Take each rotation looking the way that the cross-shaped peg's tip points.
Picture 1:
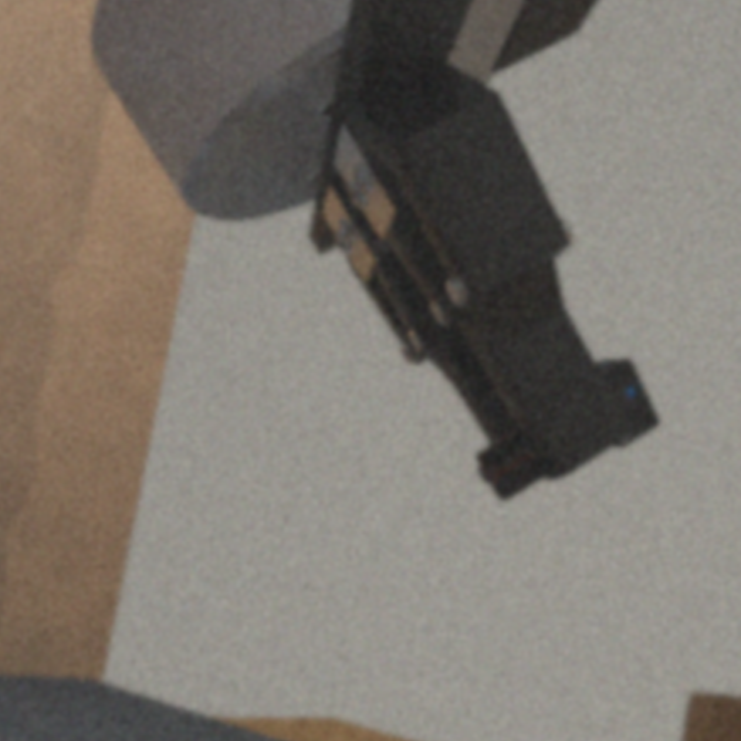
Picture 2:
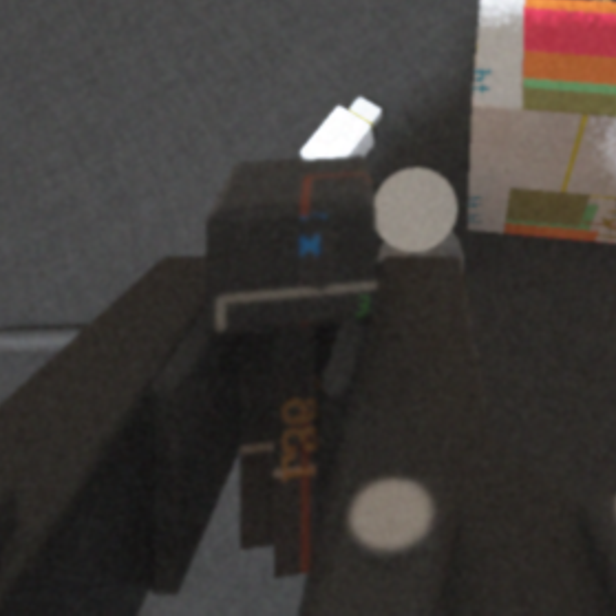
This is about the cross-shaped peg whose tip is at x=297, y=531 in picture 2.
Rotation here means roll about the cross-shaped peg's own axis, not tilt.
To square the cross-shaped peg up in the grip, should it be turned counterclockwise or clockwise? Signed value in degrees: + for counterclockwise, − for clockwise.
-10
